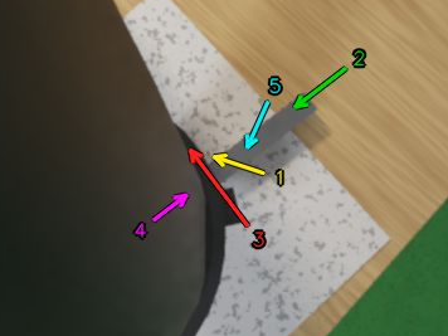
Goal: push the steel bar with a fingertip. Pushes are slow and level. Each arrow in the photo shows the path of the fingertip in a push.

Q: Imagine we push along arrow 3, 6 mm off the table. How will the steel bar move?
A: It slides, and turns clockwise by about 35° (seen from above).
